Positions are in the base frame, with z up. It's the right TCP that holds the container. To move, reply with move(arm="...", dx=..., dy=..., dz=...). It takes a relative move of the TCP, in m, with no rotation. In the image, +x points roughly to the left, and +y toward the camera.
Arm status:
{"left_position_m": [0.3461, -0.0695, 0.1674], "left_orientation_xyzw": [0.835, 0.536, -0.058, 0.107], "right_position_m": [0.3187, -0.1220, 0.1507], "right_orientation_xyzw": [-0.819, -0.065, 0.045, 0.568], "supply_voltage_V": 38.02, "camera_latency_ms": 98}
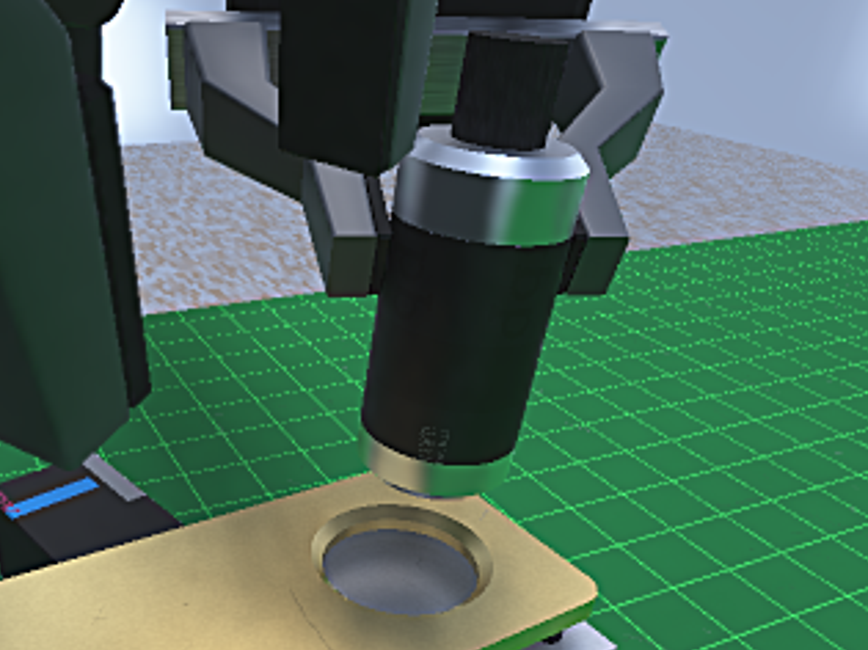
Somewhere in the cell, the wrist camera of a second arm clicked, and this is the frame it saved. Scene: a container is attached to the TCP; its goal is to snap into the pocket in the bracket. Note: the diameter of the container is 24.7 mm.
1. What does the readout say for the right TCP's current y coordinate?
-0.1220
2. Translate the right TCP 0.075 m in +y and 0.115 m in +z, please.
move(arm="right", dx=0.0000, dy=0.0750, dz=0.1150)
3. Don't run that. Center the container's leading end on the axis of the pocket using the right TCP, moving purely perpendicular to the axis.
move(arm="right", dx=0.0033, dy=0.0049, dz=0.0000)
